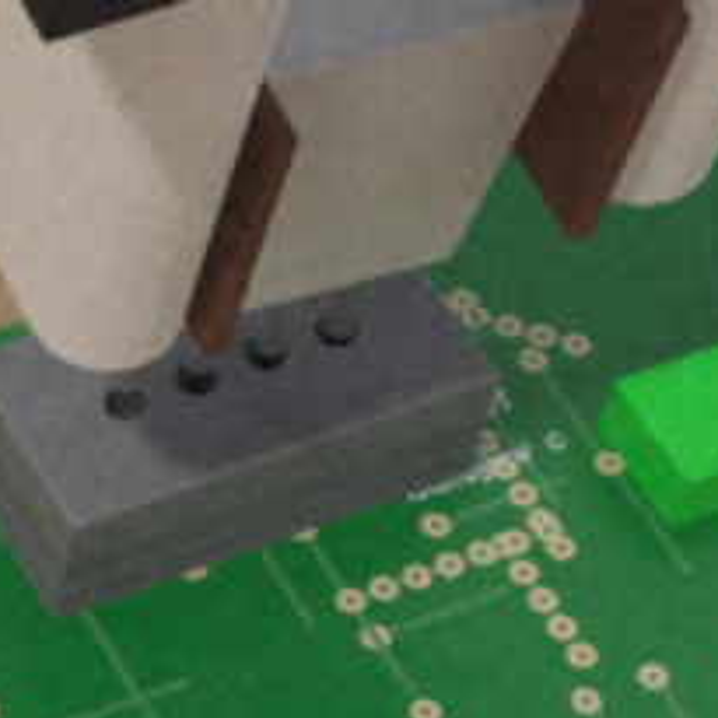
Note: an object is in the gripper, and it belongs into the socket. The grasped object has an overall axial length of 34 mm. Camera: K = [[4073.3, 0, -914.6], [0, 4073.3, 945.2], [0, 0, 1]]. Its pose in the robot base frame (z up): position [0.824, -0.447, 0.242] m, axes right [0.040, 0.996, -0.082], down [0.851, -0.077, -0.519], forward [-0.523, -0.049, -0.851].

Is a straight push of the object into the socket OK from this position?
Not yet. Tilt the object's rear end 7° left, pivoting on its leading end. Twist it 2° counterclockwise, as seen from its rear end. Shift the object 2 mm to the far side. Then guide it straight in.
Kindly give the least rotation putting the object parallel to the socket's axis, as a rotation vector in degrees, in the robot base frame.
[6, -4, 0]
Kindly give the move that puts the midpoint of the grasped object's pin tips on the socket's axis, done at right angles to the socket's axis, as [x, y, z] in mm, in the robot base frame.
[-1.7, 0.7, 0.0]
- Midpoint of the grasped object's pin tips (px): [233, 352]
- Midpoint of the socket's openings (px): [231, 363]
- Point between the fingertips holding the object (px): [325, 173]
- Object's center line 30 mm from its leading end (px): [377, 50]
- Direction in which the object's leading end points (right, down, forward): [-0.03, 0.46, 0.89]
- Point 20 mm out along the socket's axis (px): [282, 156]
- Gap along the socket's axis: 3 mm
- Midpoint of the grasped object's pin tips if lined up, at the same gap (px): [239, 331]
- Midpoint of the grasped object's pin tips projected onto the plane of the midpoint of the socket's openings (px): [225, 384]
